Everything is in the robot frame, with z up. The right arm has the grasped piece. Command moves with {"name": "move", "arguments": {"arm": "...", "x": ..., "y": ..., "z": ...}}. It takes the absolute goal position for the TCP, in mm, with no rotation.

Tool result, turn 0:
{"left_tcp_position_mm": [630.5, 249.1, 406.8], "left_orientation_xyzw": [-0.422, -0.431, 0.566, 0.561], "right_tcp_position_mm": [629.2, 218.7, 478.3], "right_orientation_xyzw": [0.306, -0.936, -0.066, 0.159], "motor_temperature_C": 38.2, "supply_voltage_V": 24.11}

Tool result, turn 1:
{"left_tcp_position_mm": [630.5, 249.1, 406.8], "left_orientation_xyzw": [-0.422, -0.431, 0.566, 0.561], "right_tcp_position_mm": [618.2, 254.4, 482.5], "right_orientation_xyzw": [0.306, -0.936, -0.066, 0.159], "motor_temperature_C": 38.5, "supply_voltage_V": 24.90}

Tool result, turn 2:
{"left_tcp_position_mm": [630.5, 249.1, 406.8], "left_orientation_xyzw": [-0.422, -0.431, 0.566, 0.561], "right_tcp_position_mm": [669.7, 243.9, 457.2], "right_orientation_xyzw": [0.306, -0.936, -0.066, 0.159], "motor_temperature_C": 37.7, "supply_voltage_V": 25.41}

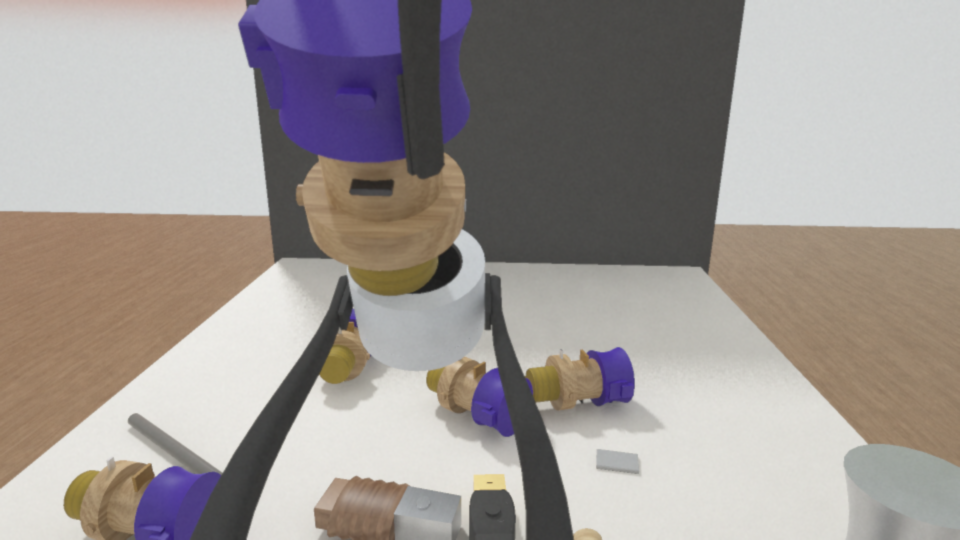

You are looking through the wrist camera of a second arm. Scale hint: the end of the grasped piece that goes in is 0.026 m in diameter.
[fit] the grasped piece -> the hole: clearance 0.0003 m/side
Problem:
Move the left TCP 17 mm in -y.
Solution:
{"name": "move", "arguments": {"arm": "left", "x": 630.5, "y": 232.1, "z": 406.8}}

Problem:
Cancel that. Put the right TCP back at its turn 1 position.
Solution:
{"name": "move", "arguments": {"arm": "right", "x": 618.2, "y": 254.4, "z": 482.5}}

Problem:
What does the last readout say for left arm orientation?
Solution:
[-0.422, -0.431, 0.566, 0.561]
